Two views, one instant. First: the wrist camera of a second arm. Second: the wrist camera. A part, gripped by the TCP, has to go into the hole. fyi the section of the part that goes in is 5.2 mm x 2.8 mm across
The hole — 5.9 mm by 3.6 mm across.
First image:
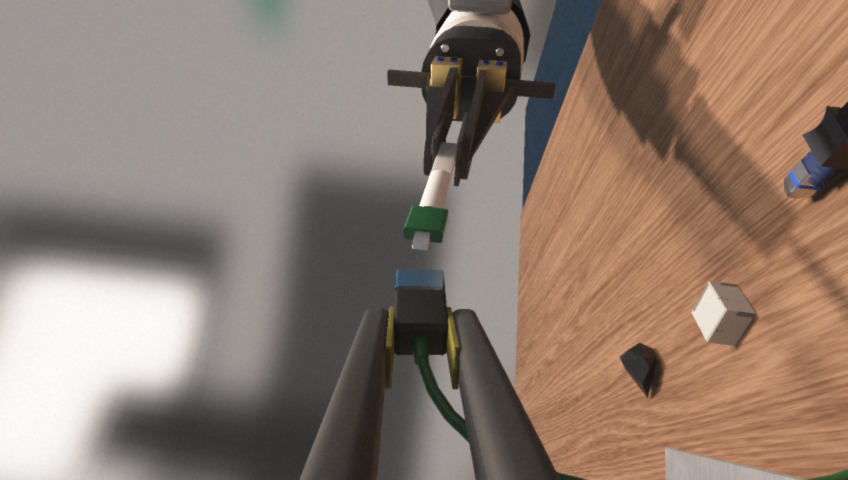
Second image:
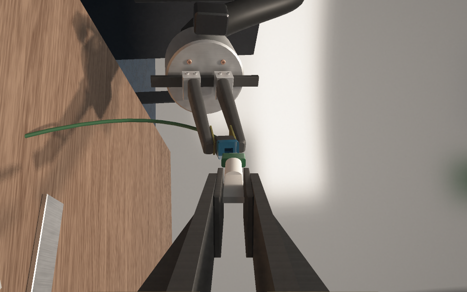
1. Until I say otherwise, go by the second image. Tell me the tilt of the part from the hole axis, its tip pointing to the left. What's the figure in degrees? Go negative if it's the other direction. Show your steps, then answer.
Tip at [233, 154]
50 mm back along its center line: [233, 177]
If it were straight, that would be at [252, 180]
The difference has a component of 19.1 px to the left
At about 2.02 px/mm, that's 19.1 / 2.02 = 9.5 mm
Its rear end leans asin(9.5 / 50) = 11° that way, so its tip points to the right
Answer: -11
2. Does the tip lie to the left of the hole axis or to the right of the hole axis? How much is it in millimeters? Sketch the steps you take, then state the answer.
Tip at [233, 154], hole at [228, 150]
Gap along the axis ≈ 17.9 mm
Pushed straight in, it lands at [228, 148]
Its miss has a component of 0.3 px to the left
Scale that way ≈ 1.45 px/mm
Offset = 0.3 / 1.45 = 0.2 mm
Answer: 0.2 mm left
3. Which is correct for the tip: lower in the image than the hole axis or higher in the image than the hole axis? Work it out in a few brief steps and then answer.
Tip at [233, 154], hole at [228, 150]
Gap along the axis ≈ 17.9 mm
Pushed straight in, it lands at [228, 148]
Its miss has a component of 2.5 px toward the top of the picture
Scale that way ≈ 1.43 px/mm
Offset = 2.5 / 1.43 = 1.7 mm
Answer: Higher
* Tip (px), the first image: [419, 246]
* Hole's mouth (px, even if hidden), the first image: [419, 284]
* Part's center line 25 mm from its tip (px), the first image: [431, 207]
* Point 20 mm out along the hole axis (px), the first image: [418, 247]
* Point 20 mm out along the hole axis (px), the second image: [234, 158]
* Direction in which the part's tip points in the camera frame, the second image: [0.00, -0.19, 0.98]
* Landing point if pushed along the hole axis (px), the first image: [420, 280]
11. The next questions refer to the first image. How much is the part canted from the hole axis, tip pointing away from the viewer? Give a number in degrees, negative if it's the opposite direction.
2
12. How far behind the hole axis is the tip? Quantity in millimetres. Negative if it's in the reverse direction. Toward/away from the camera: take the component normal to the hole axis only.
-1.7
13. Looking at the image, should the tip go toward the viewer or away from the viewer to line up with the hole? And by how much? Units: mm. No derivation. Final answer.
1.7 mm away
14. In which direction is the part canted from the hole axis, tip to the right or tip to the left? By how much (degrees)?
11° left
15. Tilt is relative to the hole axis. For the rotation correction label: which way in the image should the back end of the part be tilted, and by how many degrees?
Left, 11°
